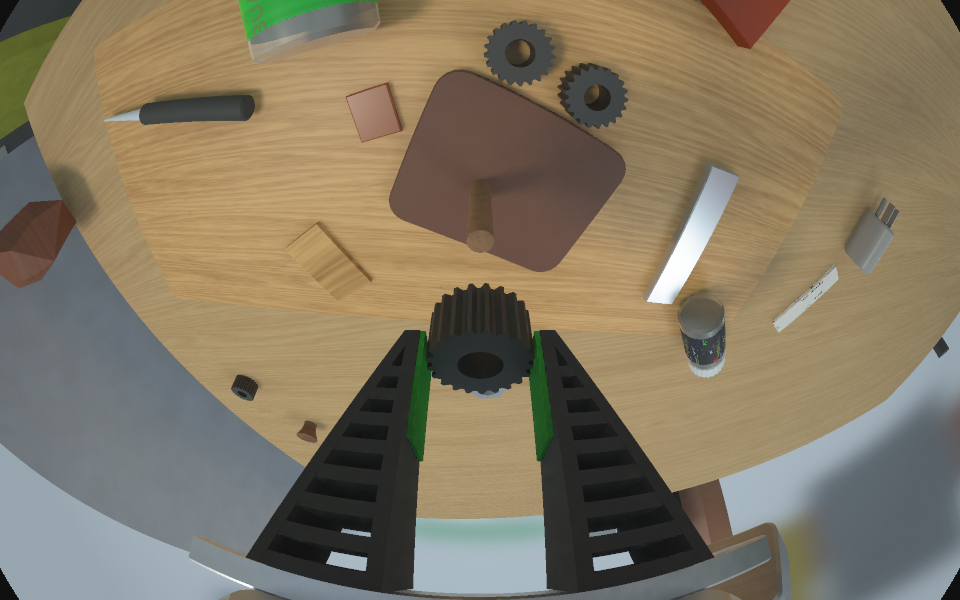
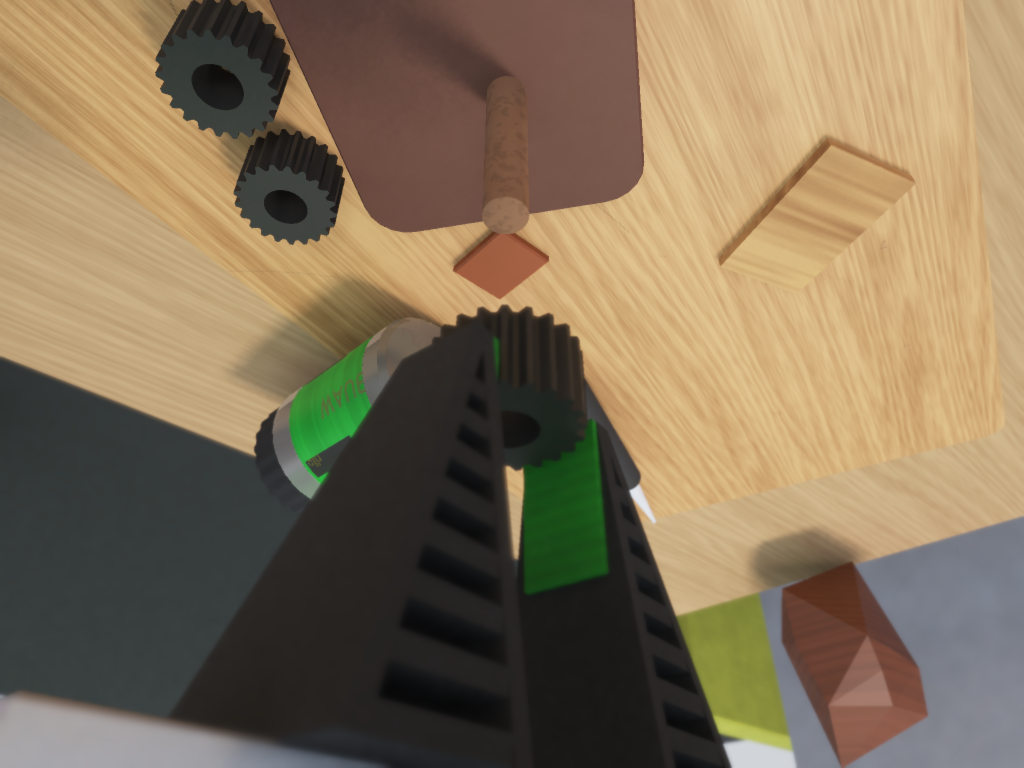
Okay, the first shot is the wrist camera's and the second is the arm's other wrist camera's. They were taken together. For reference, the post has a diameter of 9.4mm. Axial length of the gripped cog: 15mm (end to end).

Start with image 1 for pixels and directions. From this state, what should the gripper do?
It's lined up and straight, so slide it straight on.
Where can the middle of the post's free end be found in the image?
x=480, y=241
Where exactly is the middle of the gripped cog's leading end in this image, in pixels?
x=480, y=320
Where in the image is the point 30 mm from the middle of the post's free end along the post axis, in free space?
x=480, y=303
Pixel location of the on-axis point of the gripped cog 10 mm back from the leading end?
x=480, y=350
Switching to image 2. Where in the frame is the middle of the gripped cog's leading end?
x=506, y=356
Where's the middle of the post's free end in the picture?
x=505, y=216
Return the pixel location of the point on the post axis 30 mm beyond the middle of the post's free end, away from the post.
x=504, y=330
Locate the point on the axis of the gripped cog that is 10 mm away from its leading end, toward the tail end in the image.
x=505, y=405
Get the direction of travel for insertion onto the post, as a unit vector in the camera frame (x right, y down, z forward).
[0.00, -0.80, 0.60]
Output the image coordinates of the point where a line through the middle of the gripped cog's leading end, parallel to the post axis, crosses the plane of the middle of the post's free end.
x=507, y=215
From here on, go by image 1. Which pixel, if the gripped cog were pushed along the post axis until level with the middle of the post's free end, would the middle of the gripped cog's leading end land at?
x=480, y=242
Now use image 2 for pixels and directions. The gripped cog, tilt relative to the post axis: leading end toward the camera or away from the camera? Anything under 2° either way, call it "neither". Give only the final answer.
neither
